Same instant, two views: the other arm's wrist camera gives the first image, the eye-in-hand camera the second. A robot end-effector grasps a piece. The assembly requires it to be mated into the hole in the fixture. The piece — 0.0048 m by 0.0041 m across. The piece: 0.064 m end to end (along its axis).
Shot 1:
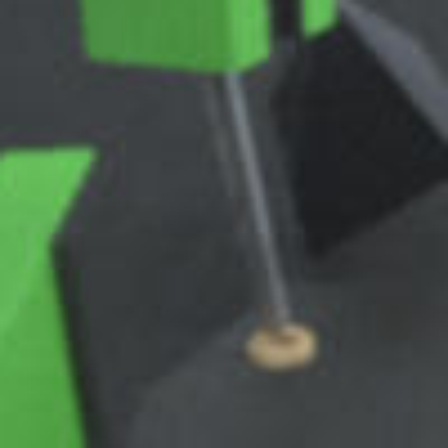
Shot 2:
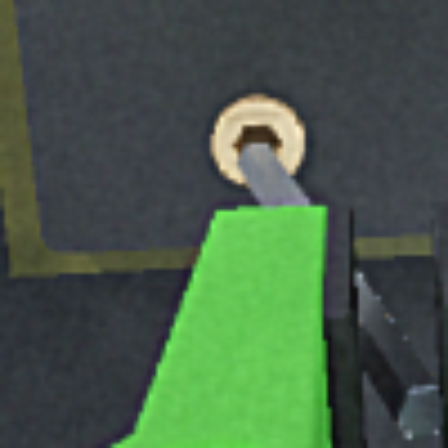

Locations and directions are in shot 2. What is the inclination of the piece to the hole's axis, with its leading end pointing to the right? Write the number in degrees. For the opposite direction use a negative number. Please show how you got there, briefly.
Leading end at [256, 160]
50 mm back along its center line: [375, 340]
If it were straight, that would be at [220, 369]
The difference has a component of 148.1 px to the right
At about 12.2 px/mm, that's 148.1 / 12.2 = 12.1 mm
Its tail end leans asin(12.1 / 50) = 14° that way, so its leading end points to the left
Final answer: -14

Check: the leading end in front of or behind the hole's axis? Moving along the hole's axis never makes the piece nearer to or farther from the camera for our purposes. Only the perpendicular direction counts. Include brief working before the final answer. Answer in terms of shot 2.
Shot 2: leading end at [256, 160], hole at [258, 146]
Shot 1: leading end at [275, 327], hole at [281, 339]
Let g be the gap along the axis, d the offset away from shot 2's camera, and s the offset to the right in shot 2
s ≈ 0.1 mm
In shot 2 it looks 1.6 mm out along the axis: 0.34 g + 0.94 d = 1.6
In shot 1 it looks 1.9 mm out along the axis: 0.9 g + 0.3 d - 0.31 s = 1.9
Solving: g = 1.8 mm, d = 1.1 mm
Final answer: Behind

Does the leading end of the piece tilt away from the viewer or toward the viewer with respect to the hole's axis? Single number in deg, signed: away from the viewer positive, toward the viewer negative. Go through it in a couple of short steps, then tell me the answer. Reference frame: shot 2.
Leading end at [256, 160]
50 mm back along its center line: [375, 340]
If it were straight, that would be at [220, 369]
The difference has a component of 43.4 px toward the viewer
At about 11.14 px/mm, that's 43.4 / 11.14 = 3.9 mm
Its tail end leans asin(3.9 / 50) = 4° that way, so its leading end points away from the viewer
Final answer: +4

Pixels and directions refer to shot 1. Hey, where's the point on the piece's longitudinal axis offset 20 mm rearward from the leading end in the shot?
[252, 224]

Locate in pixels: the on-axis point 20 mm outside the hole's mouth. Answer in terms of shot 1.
[272, 221]

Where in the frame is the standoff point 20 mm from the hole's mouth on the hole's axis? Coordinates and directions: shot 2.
[246, 213]

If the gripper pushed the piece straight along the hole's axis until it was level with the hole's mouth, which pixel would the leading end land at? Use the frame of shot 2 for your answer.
[257, 155]

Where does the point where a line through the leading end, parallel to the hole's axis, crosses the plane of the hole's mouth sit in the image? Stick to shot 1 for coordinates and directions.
[276, 338]
